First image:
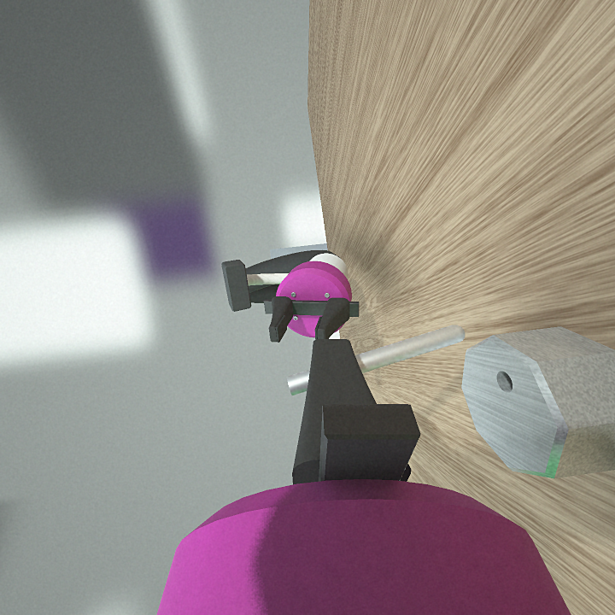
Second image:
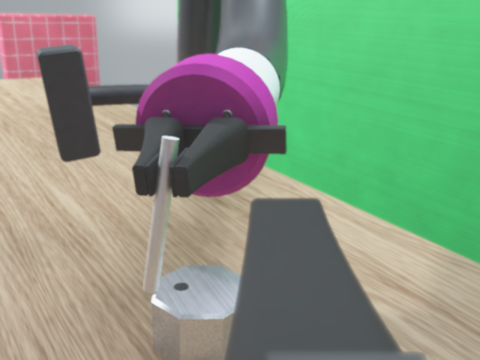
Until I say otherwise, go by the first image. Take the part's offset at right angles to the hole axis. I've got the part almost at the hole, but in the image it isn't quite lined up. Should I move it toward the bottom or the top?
bottom
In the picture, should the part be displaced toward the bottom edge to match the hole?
Yes
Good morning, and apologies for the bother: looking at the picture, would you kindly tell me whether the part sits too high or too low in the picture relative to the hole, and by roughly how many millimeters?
Too high, by 21.4 mm
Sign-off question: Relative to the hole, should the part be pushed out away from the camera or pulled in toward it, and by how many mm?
In toward the camera, 6.7 mm
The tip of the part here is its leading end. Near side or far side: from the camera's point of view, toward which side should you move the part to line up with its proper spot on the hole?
Near side
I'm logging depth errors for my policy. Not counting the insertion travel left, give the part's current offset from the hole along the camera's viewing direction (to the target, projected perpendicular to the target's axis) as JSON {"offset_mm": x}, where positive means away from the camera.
{"offset_mm": 6.7}
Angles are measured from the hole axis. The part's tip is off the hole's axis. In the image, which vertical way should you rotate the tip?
Down
